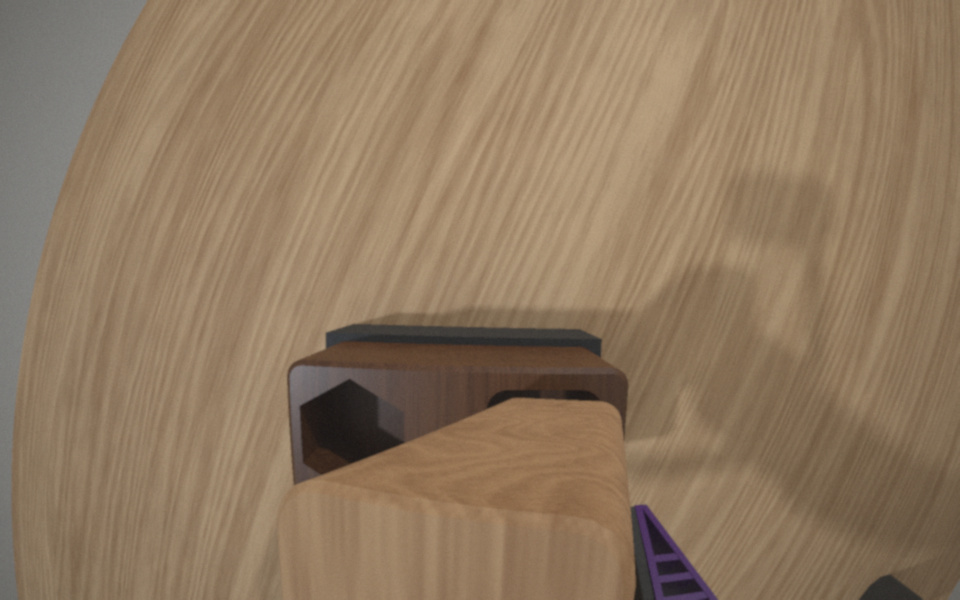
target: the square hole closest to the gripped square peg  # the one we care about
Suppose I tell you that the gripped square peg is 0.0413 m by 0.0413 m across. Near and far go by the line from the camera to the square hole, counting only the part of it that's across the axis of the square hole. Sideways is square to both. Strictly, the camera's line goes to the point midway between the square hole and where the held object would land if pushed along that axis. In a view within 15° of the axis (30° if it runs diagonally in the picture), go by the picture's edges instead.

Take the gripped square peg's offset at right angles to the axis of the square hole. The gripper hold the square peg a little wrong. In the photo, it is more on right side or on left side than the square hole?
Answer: Right side
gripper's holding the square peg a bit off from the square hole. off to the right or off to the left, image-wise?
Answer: to the right
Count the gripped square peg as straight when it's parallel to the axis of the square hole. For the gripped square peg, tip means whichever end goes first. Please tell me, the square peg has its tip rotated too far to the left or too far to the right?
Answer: Too far to the right.
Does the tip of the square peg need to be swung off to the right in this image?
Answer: No.
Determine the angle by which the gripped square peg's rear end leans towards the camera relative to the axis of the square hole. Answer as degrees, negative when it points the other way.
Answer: 13
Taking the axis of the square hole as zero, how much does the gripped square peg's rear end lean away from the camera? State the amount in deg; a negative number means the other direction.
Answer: -13
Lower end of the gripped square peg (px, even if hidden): [556, 461]
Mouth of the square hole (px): [543, 446]
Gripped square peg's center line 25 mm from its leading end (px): [546, 479]
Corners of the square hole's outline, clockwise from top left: [486, 389], [603, 390], [595, 496], [484, 497]
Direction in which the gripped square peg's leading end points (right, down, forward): [0.27, 0.11, 0.96]
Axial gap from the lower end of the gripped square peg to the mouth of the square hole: 17.4 mm
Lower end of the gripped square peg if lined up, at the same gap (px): [549, 462]
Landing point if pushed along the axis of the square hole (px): [549, 444]
